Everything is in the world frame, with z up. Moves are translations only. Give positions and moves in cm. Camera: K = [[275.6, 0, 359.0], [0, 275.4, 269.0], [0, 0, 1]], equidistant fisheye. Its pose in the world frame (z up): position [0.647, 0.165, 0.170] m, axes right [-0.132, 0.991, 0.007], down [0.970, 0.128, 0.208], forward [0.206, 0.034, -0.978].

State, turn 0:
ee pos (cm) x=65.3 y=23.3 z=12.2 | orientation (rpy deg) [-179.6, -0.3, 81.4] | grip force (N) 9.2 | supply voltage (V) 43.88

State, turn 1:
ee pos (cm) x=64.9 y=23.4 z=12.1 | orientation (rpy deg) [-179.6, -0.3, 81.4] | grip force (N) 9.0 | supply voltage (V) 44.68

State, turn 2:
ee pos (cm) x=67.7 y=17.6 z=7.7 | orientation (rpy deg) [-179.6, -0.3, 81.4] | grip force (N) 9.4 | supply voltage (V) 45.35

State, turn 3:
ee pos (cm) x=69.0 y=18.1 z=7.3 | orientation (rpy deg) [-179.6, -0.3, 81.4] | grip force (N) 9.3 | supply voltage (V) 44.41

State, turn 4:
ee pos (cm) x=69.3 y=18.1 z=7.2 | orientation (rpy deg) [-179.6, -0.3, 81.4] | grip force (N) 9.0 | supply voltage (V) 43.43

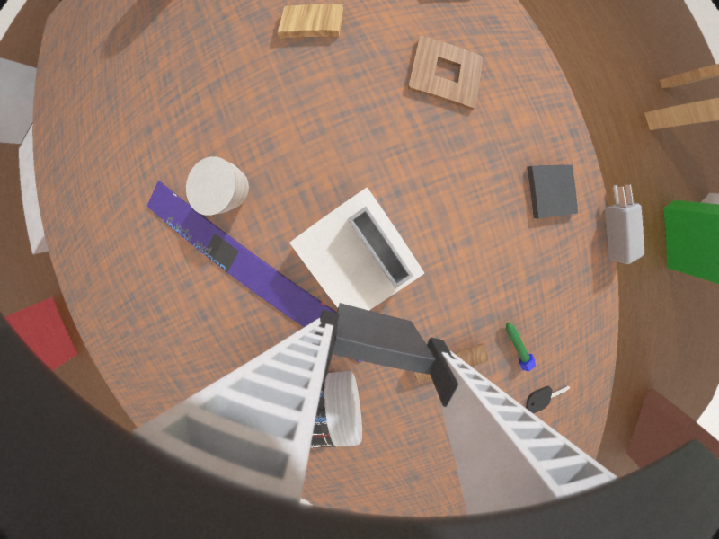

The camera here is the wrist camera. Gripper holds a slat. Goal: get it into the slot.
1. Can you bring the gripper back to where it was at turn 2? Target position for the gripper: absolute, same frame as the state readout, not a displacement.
x=67.7 y=17.6 z=7.7
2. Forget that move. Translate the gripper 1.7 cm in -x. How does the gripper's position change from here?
x=-1.7 y=0.0 z=0.0
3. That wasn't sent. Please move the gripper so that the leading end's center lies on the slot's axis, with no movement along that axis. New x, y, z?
x=65.9 y=18.0 z=7.2
